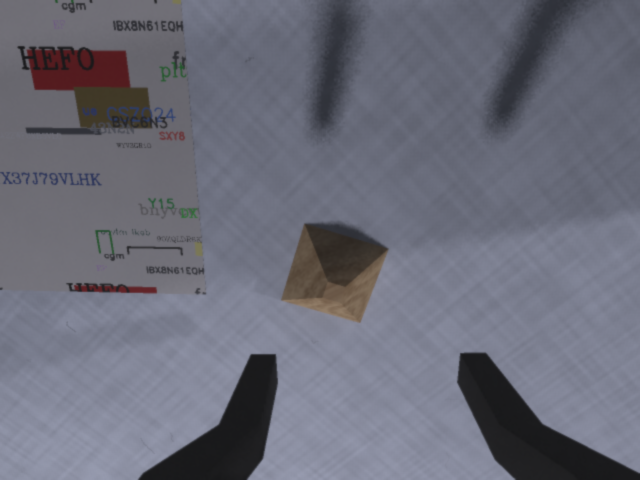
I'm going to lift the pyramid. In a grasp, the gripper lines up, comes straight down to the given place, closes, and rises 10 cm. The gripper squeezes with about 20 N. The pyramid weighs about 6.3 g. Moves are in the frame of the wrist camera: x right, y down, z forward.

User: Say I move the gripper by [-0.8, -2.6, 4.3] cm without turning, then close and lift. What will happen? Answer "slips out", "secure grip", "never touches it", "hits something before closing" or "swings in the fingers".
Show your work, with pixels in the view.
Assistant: Open fingertips: [269, 272] and [400, 270]
Their height above the table: 1.1 cm
Way in: clear.
The fingers overlap it by 0.6 cm from their tips.
They meet a corner or a slope.
That's too steep for friction to hold.
Answer: slips out

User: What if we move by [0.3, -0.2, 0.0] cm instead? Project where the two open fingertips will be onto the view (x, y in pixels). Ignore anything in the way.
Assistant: [286, 364] and [468, 363]

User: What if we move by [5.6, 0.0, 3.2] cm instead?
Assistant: [430, 340] and [573, 339]
